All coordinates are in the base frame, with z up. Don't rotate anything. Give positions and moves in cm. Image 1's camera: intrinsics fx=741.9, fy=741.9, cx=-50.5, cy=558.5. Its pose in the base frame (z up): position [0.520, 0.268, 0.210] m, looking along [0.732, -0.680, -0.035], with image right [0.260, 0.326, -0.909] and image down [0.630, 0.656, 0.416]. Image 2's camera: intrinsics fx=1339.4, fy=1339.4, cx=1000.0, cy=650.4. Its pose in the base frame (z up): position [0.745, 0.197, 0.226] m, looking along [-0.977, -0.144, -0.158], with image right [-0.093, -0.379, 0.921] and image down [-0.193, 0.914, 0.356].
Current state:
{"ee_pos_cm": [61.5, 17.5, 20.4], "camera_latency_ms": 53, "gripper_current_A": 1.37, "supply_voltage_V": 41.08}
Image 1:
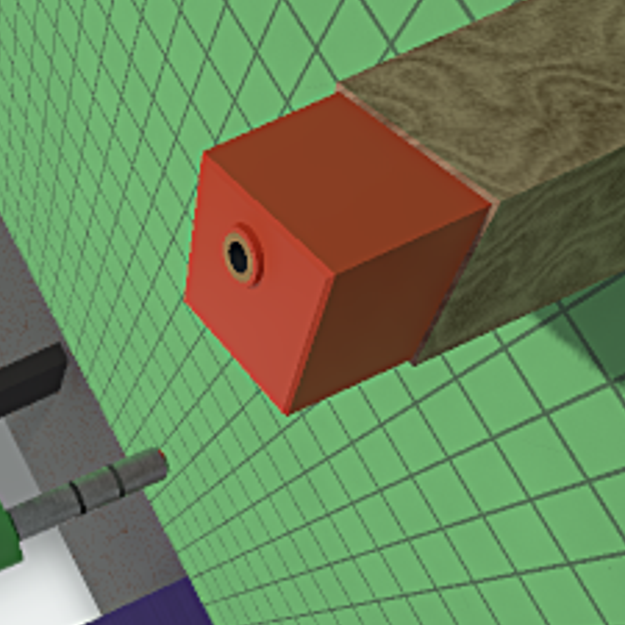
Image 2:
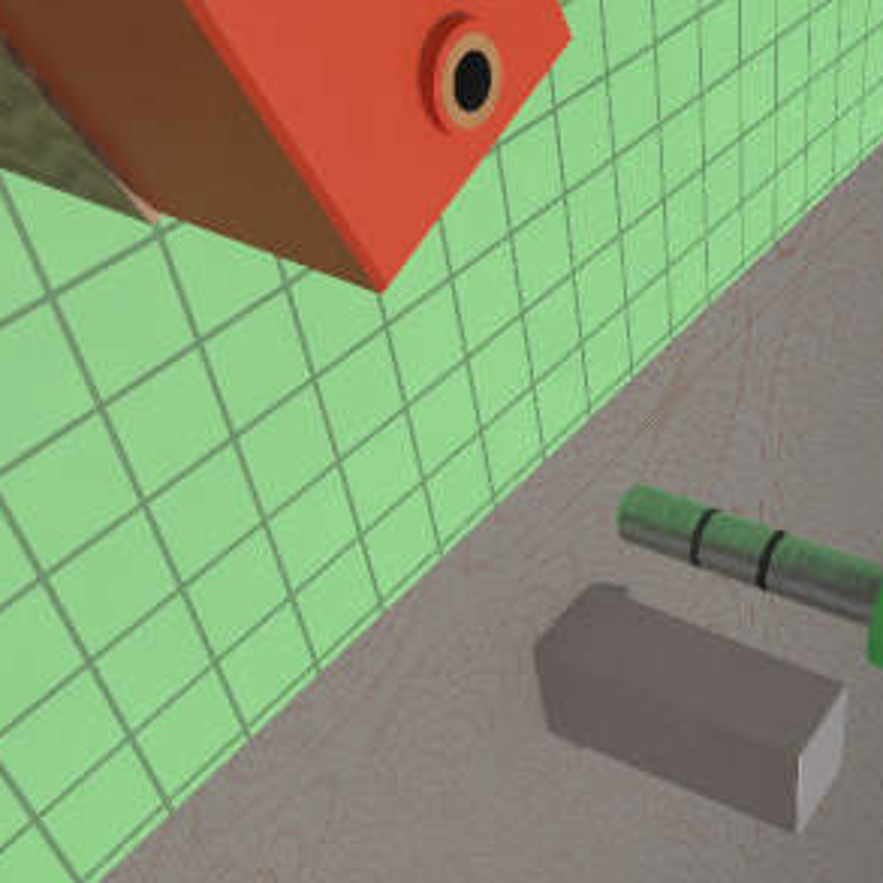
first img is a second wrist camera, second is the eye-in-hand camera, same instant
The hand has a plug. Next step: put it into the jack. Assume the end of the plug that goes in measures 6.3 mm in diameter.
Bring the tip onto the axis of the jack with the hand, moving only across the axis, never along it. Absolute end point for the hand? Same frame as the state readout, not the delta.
[61.1, 13.4, 20.4]
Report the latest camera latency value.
53 ms
